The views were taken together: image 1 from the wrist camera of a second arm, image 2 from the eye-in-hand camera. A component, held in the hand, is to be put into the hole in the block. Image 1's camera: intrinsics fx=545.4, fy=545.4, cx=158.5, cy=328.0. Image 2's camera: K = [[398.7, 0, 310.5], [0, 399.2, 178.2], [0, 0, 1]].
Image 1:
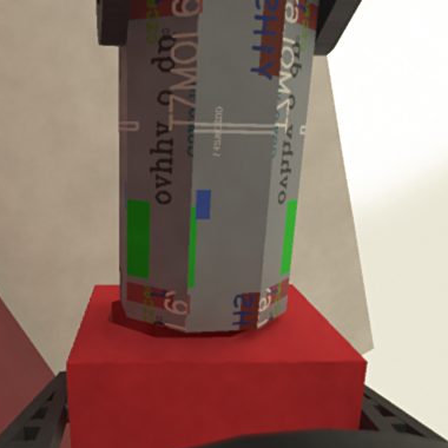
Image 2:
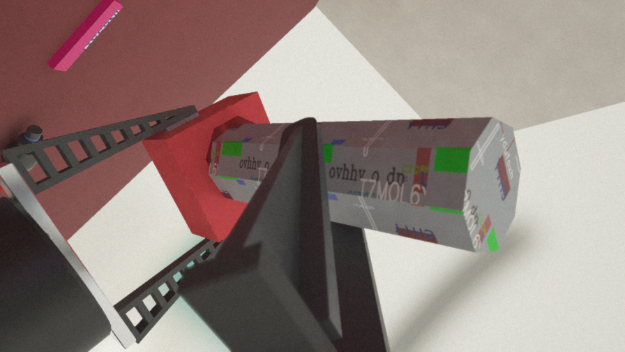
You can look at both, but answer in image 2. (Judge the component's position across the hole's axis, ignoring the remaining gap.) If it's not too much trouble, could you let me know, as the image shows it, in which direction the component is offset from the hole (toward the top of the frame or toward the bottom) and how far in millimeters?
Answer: Toward the bottom of the frame, 4 mm
